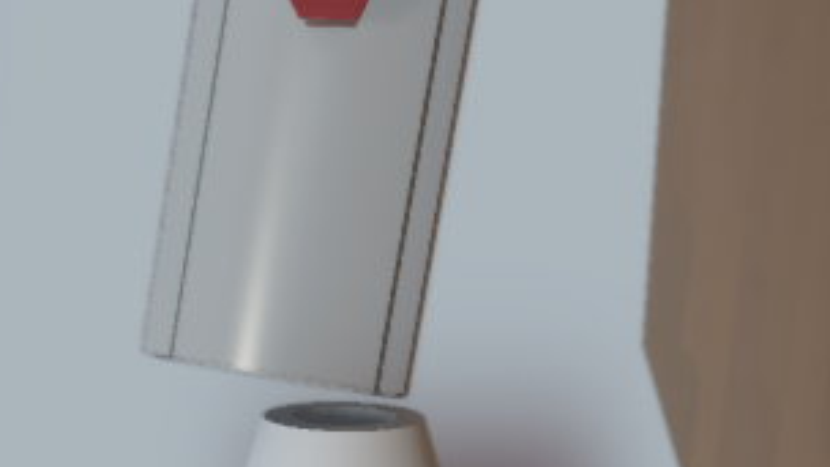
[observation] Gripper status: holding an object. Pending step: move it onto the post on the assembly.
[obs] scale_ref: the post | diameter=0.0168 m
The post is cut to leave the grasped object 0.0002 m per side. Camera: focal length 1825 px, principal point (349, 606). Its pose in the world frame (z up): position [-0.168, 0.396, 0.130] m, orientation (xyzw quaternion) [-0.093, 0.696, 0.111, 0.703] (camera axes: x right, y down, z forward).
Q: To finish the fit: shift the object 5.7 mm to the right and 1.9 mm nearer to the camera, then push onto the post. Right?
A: No. Tilt the object's tail end 9° to the left and 8° nearer to the camera, pivoting on its leading end. Then make that move, and slide it straight on.
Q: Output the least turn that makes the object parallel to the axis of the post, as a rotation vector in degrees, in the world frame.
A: [-9, 0, -8]
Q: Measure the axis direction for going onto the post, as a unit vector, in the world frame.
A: [0.00, 1.00, 0.04]
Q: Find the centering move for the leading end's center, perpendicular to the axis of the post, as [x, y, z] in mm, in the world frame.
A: [-1.7, 0.2, -5.7]
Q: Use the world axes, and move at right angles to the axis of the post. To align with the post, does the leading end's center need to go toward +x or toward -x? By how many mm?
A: -x, 1.7 mm
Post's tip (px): (343, 415)
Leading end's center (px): (273, 375)
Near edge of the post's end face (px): (345, 431)
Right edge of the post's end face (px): (424, 417)
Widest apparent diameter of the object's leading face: 273 px
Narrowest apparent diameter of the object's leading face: 8 px
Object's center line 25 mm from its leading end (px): (326, 61)
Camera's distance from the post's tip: 14.8 cm
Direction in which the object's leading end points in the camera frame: [-0.17, 0.97, 0.14]
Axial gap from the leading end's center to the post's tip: 2.9 mm
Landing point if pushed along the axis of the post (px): (273, 410)
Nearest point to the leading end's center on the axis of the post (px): (344, 380)
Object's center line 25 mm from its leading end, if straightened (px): (275, 53)
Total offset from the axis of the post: 6.0 mm
